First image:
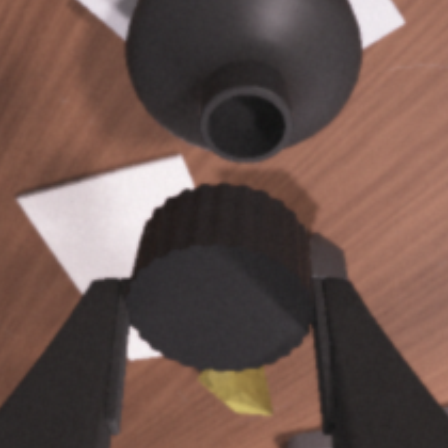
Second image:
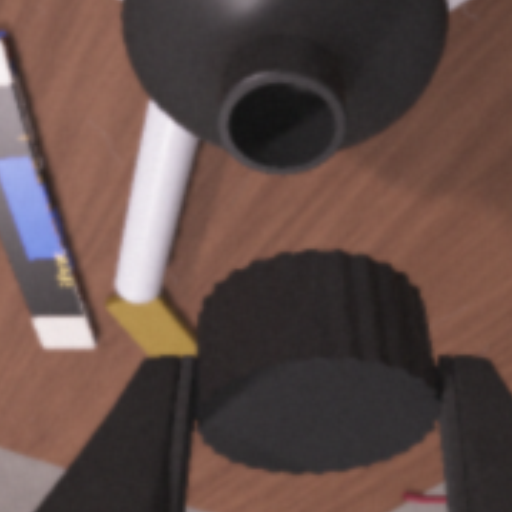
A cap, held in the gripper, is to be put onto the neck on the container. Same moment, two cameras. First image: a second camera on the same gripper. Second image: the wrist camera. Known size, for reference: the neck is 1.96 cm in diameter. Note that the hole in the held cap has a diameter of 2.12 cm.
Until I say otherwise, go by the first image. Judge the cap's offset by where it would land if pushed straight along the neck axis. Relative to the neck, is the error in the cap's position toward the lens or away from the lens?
Toward the lens

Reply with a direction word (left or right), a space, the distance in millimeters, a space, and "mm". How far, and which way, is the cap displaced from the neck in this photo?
left 4 mm

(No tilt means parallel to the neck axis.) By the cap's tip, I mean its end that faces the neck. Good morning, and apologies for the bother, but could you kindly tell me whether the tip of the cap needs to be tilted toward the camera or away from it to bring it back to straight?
Toward

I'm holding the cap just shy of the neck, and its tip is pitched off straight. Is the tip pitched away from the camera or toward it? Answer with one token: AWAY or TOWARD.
AWAY

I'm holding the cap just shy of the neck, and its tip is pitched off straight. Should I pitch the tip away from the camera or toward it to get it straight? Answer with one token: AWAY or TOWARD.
TOWARD
